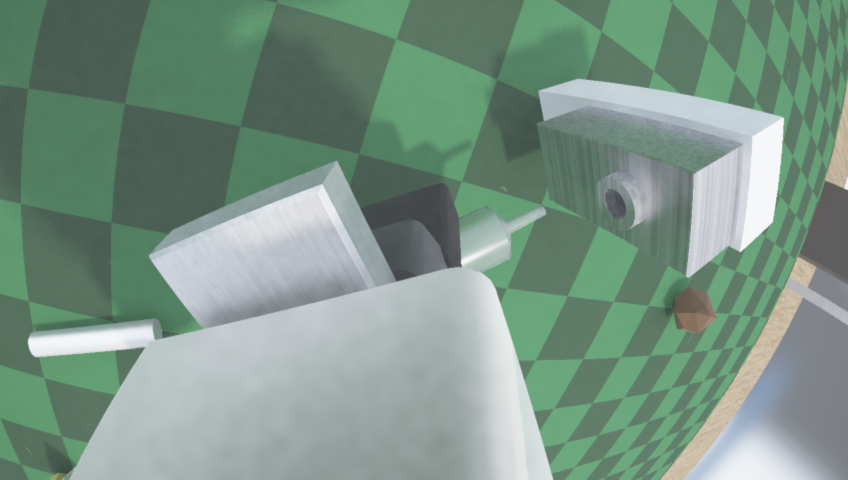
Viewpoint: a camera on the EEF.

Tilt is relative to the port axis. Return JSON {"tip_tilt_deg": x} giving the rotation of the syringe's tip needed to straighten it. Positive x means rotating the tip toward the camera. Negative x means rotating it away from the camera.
{"tip_tilt_deg": -7}

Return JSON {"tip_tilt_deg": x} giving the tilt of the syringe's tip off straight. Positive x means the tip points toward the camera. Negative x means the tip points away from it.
{"tip_tilt_deg": 7}

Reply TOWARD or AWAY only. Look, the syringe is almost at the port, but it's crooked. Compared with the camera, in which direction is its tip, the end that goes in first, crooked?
TOWARD

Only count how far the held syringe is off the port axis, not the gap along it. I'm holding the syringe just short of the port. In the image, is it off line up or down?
up

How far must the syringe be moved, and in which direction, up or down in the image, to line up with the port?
6.6 mm down

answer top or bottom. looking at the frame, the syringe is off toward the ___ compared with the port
top

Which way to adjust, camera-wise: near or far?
Near.

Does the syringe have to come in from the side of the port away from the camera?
Yes
